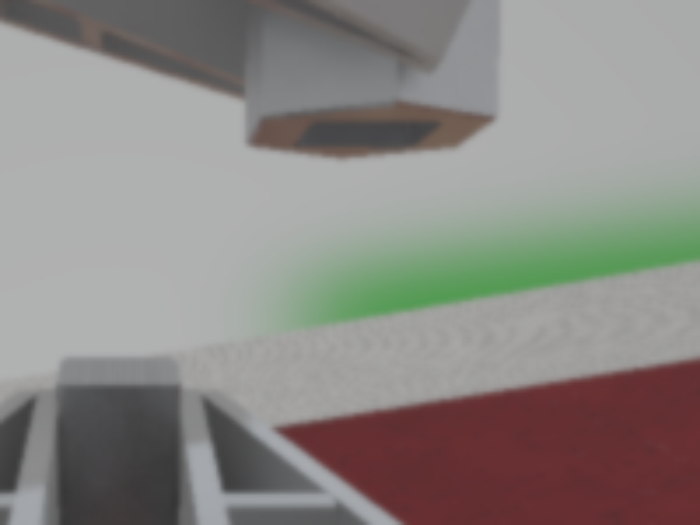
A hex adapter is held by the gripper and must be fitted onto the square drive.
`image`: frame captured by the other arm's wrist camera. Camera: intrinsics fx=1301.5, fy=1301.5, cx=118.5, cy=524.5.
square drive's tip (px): (118, 370)
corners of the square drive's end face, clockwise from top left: (61, 357), (176, 357), (181, 384), (56, 384)
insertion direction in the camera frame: [0.00, 0.94, 0.33]
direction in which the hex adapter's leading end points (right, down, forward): [0.00, 1.00, 0.09]
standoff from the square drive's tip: 17.6 mm
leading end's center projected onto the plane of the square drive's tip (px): (351, 358)
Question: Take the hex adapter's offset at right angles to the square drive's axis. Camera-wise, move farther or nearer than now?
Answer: Nearer
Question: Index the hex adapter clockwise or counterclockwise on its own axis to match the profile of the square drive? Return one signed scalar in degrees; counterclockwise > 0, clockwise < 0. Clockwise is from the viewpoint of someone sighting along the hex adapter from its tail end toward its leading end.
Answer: -2
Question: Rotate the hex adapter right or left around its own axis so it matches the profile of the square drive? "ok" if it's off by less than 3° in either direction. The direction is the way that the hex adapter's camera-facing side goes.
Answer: ok
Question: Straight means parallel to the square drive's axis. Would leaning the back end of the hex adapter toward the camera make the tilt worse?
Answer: No
